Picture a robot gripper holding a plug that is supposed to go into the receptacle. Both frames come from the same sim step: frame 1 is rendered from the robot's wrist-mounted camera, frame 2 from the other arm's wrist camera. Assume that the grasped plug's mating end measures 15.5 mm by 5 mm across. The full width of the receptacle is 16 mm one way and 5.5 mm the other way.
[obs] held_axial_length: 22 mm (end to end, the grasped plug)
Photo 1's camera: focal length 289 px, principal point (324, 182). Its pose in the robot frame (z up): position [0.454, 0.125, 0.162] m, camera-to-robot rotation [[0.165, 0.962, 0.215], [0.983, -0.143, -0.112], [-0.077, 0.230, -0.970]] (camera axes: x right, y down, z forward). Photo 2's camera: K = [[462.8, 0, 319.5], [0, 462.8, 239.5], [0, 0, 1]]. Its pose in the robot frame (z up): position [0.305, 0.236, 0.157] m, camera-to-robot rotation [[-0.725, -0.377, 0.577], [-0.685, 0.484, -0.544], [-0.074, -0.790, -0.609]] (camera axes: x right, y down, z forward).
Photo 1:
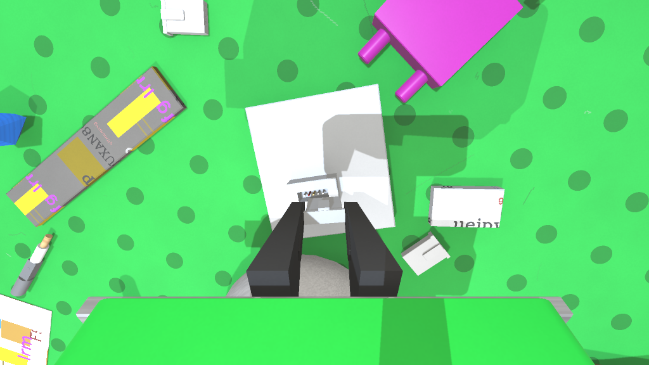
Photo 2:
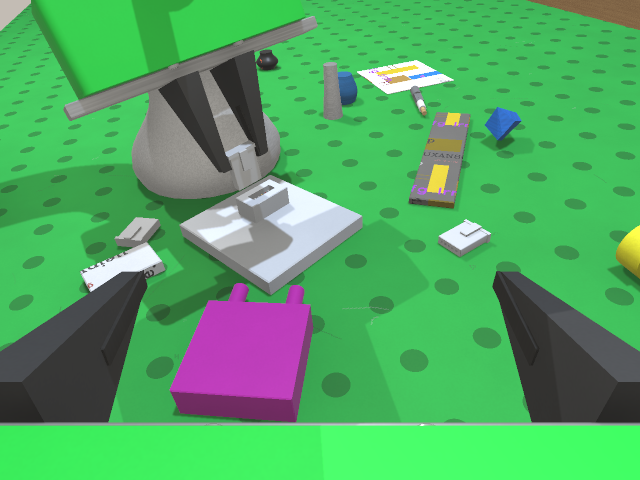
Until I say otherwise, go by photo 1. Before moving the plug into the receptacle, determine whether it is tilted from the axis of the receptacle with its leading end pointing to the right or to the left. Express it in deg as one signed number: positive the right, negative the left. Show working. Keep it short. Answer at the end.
Leading end at (324, 202)
20 mm back along its center line: (324, 215)
If it were straight, that would be at (320, 216)
The difference has a component of 3.3 px to the right
At about 2.39 px/mm, that's 3.3 / 2.39 = 1.4 mm
Its tail end leans asin(1.4 / 20) = 4° that way, so its leading end points to the left
Final answer: -4
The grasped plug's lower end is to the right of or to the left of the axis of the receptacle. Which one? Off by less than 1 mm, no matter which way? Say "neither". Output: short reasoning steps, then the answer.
Leading end at (324, 202), receptacle at (313, 195)
Gap along the axis ≈ 8.3 mm
Pushed straight in, it lands at (325, 197)
Its miss has a component of 12.5 px to the right
Scale that way ≈ 1.95 px/mm
Offset = 12.5 / 1.95 = 6.4 mm
Final answer: right
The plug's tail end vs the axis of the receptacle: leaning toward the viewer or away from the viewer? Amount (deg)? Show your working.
If it were straight, the plug would be seen about 18° from end-on
It's seen about 16° from end-on
Its tail end leans 18 - 16 = 2° toward the viewer, so its leading end points away from the viewer
Final answer: toward, 2°
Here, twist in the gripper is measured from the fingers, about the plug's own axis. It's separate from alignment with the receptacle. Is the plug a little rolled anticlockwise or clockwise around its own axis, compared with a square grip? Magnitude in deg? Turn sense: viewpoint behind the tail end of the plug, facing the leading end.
anticlockwise, 4°
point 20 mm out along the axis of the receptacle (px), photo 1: (307, 207)
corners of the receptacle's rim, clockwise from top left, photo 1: (297, 192), (327, 188), (329, 198), (298, 202)
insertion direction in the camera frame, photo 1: [0.08, -0.23, 0.97]
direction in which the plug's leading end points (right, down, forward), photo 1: [0.00, -0.22, 0.98]
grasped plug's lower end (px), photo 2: (248, 183)
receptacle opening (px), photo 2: (261, 192)
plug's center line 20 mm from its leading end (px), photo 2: (239, 151)
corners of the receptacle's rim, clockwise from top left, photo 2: (247, 196), (268, 184), (275, 187), (253, 199)
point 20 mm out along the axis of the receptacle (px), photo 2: (255, 160)
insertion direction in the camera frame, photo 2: [0.07, 0.79, 0.61]
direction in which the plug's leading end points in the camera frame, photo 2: [0.13, 0.75, 0.65]
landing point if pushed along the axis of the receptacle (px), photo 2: (250, 195)
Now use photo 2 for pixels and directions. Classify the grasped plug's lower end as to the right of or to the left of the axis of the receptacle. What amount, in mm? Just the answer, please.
left, 6.2 mm
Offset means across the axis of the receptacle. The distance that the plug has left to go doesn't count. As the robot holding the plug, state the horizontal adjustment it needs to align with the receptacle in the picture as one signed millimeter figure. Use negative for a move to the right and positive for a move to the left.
-6.2 mm
